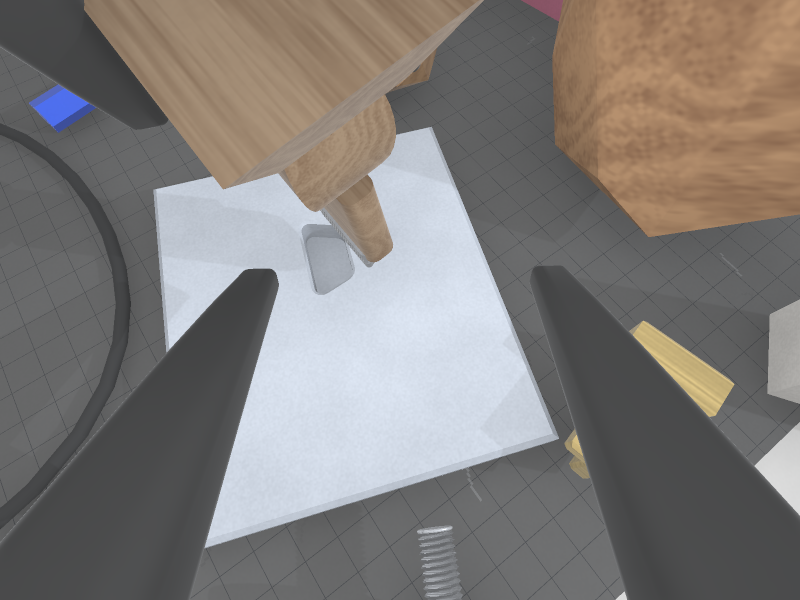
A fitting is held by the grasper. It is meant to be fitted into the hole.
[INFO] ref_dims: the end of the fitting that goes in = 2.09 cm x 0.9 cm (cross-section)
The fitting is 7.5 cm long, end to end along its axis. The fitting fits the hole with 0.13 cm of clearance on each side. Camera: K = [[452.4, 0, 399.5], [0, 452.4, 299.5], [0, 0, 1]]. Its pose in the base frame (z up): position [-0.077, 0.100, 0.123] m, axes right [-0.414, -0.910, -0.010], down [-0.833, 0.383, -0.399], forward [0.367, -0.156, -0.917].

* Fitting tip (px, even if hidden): [359, 233]
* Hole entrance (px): [327, 253]
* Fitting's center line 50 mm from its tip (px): [302, 106]
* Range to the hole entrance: 13.2 cm
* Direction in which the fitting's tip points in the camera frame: [0.09, 0.25, 0.96]
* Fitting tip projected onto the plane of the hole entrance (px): [362, 253]
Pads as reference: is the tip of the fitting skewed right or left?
Right
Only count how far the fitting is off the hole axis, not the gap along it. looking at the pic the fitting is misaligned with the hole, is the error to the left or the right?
to the right
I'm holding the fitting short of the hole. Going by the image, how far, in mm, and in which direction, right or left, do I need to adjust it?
9.8 mm, left
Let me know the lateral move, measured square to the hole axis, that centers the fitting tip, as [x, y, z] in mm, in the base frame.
[4.5, 9.2, 0.0]
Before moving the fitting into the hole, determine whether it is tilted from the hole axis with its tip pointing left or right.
Right
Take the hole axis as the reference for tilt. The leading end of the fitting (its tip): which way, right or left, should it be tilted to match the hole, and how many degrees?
Left, 6.7°
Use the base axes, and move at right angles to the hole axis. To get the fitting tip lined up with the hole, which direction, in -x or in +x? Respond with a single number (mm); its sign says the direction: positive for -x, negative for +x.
-4.5
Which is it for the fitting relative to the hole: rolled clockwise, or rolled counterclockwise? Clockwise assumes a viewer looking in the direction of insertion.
Counterclockwise
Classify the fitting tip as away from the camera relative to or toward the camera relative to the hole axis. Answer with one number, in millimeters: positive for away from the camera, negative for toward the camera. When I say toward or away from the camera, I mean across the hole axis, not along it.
-2.9
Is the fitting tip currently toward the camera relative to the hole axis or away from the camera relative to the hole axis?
Toward
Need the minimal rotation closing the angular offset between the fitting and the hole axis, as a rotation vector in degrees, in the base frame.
[8, 6, 0]
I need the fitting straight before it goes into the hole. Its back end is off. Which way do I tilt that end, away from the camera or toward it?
Away from the camera.
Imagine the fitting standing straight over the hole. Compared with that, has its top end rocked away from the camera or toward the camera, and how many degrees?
Toward the camera, 7.2 degrees.
